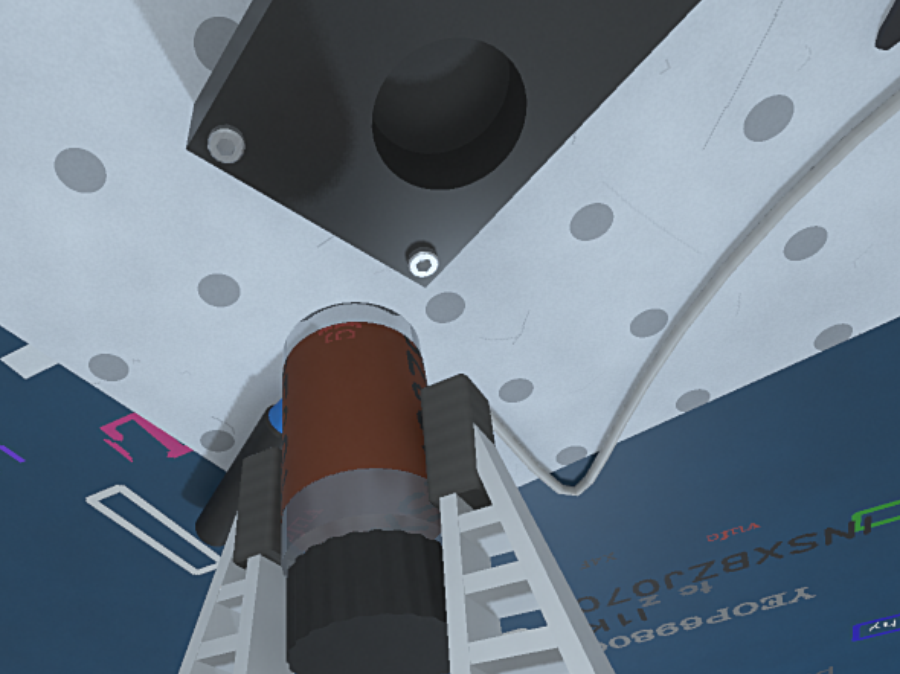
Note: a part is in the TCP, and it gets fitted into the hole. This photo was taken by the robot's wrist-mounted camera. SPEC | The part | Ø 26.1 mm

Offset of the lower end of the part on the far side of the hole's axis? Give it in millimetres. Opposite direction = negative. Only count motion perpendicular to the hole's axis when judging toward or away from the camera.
27.3

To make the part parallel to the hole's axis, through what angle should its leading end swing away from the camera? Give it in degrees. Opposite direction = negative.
0

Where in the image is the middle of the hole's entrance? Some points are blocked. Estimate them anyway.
(449, 120)

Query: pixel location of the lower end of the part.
(351, 348)

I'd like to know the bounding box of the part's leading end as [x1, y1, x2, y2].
[294, 304, 408, 388]

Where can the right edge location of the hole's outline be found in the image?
(526, 102)

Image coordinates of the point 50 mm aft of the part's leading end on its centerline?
(372, 585)

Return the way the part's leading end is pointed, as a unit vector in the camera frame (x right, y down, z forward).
[-0.07, -0.74, 0.67]

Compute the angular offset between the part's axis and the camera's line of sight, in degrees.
43 degrees

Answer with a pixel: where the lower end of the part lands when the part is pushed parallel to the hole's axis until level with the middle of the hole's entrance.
(343, 267)

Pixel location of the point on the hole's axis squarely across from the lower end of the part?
(474, 194)
